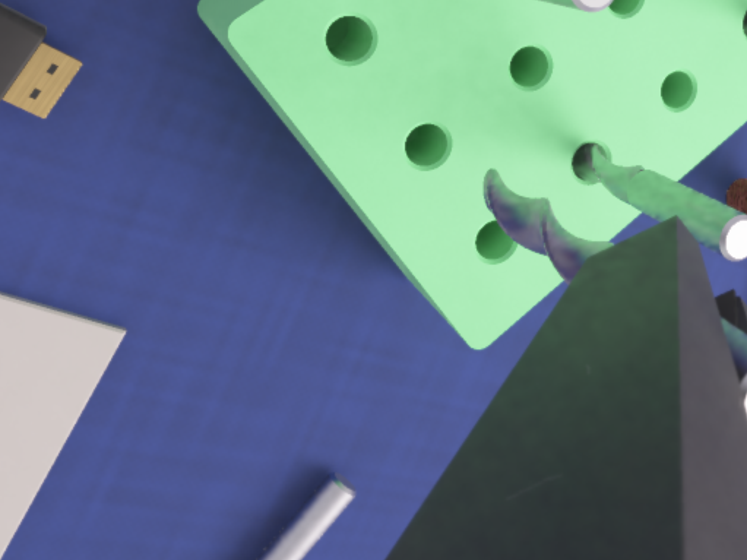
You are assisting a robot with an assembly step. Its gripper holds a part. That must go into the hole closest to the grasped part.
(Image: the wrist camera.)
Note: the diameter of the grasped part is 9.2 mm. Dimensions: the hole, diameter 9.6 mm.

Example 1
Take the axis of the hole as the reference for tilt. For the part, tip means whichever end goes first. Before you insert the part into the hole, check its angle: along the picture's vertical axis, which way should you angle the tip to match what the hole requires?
Down
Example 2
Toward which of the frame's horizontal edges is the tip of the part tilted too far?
Toward the top edge
